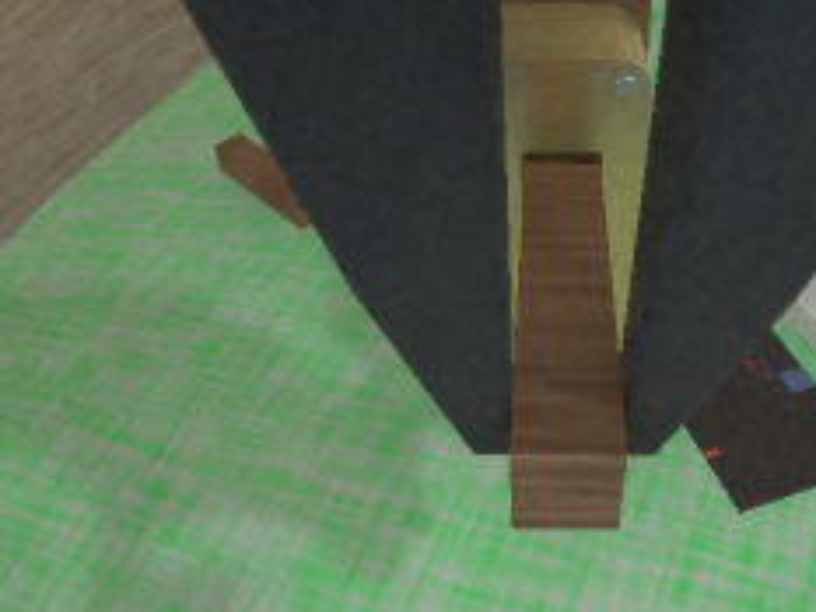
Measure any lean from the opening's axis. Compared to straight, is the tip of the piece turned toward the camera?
No
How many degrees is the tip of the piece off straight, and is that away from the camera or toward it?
5°, away from the camera
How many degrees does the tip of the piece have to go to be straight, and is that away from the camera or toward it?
5°, toward the camera
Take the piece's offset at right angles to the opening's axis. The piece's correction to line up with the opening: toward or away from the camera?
Away
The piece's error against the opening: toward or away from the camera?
Toward
